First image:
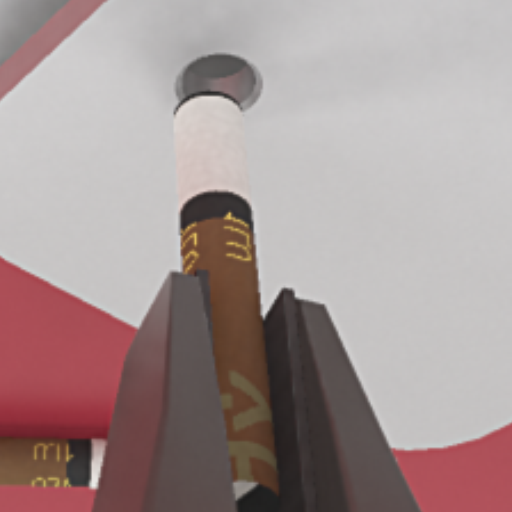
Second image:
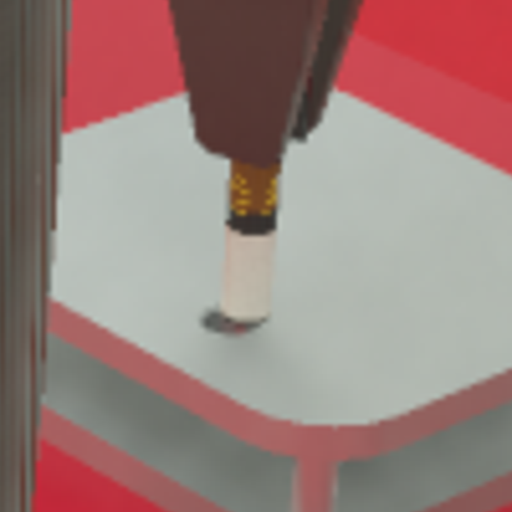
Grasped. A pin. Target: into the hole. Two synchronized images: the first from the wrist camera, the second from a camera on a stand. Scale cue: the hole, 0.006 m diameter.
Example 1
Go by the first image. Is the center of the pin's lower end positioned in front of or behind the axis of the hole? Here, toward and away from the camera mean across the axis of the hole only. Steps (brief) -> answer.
The first image: tip at (208, 116), hole at (218, 86)
The second image: tip at (245, 314), hole at (228, 320)
Let g be the gap along the axis, d the offset away from the first image's camera, and s the offset to the right in the first image
s ≈ -1.0 mm
In the first image it looks 2.3 mm out along the axis: 0.67 g + 0.74 d = 2.3
In the second image it looks 1.9 mm across the axis (right is positive): 1.0 d - 0.02 s = 1.9
Solving: g = 1.4 mm, d = 1.9 mm
Final answer: behind
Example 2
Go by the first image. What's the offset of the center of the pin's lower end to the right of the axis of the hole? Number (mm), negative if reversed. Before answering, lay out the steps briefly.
Tip at (208, 116), hole at (218, 86)
Gap along the axis ≈ 1.4 mm
Pushed straight in, it lands at (207, 104)
Its miss has a component of 12.8 px to the left
Scale that way ≈ 12.5 px/mm
Offset = 12.8 / 12.5 = 1.0 mm
Final answer: -1.0
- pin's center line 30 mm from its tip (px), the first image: (231, 418)
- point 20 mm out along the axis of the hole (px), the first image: (233, 274)
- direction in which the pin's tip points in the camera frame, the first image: [-0.07, -0.72, 0.69]
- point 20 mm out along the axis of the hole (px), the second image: (240, 157)
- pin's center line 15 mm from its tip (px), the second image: (253, 192)
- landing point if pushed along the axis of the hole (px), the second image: (244, 325)
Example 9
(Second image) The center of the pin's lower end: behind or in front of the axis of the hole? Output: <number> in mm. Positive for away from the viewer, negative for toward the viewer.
-1.0
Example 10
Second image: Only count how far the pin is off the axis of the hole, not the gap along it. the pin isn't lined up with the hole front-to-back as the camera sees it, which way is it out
forward, toward the camera
